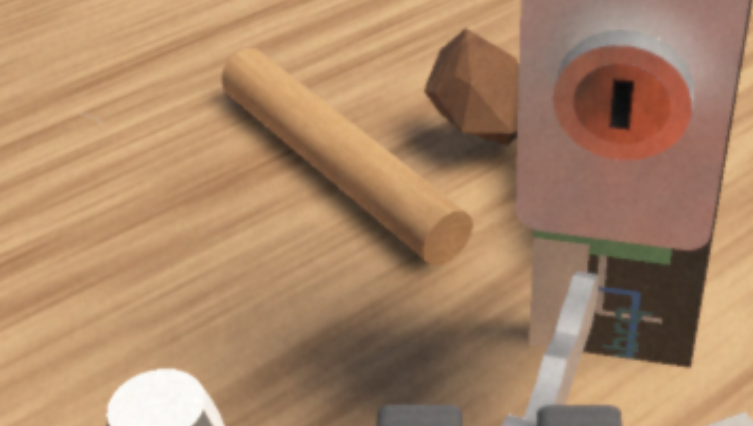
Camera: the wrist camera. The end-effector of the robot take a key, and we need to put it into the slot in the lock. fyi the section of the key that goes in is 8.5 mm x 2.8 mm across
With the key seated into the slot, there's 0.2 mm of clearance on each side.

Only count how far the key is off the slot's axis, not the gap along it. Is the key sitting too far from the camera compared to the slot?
Yes

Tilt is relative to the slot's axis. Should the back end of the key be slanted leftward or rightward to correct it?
It should be slanted rightward.
